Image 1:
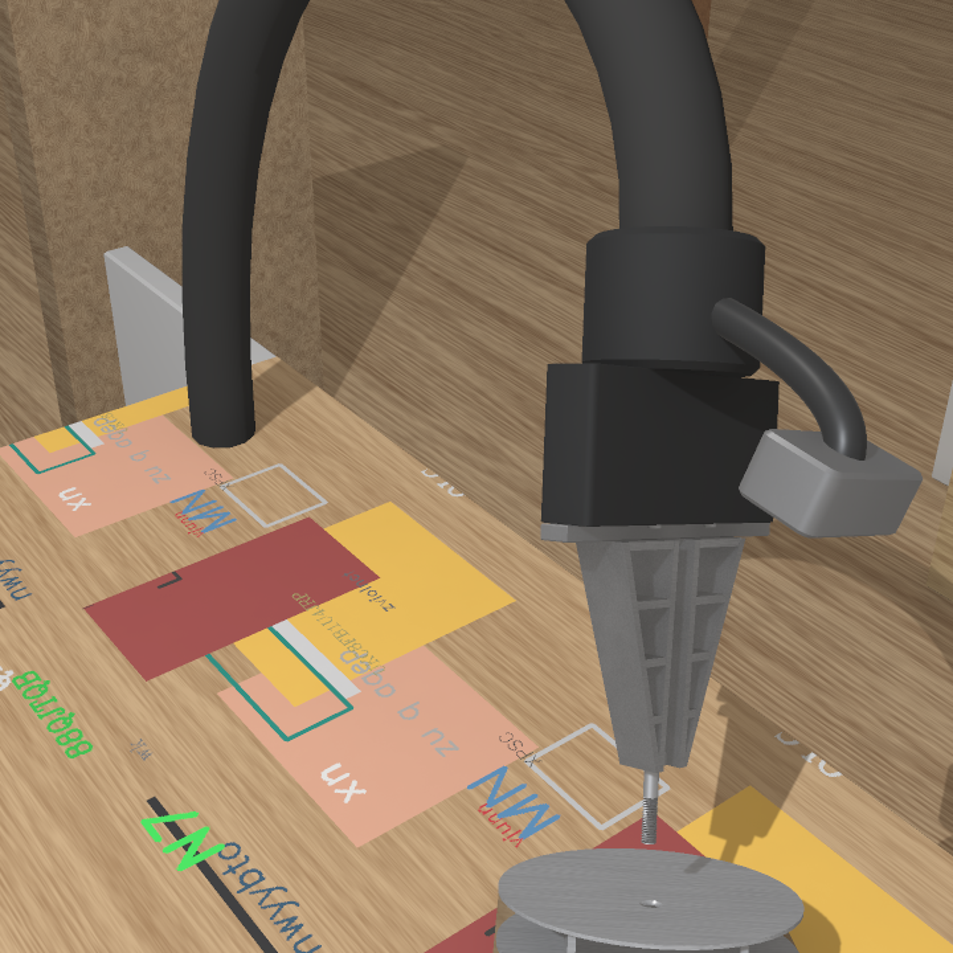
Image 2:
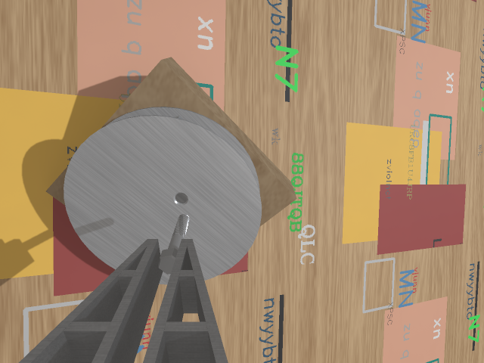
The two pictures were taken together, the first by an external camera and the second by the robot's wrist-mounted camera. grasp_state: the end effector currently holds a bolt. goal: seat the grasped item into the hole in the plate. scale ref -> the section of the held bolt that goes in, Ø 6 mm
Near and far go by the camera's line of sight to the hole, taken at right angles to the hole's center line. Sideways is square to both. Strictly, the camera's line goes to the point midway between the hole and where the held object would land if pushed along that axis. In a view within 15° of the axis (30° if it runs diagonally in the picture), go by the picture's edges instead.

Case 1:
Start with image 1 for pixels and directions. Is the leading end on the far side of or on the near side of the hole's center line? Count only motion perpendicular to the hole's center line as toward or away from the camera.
near side
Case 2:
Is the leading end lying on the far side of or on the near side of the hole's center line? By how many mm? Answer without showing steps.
7 mm to the near side
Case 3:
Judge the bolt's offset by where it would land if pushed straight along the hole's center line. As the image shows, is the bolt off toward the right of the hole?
No
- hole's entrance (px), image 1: [650, 903]
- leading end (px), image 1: [648, 842]
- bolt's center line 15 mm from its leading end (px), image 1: [650, 804]
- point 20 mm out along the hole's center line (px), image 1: [653, 853]
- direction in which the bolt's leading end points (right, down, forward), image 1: [-0.04, 1.00, 0.03]
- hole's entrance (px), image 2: [180, 198]
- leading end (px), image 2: [184, 218]
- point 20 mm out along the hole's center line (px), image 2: [174, 217]
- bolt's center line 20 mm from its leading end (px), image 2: [176, 242]
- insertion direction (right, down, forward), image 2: [0.00, -0.44, 0.90]
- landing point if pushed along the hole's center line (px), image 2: [191, 194]
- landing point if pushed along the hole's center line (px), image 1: [645, 909]
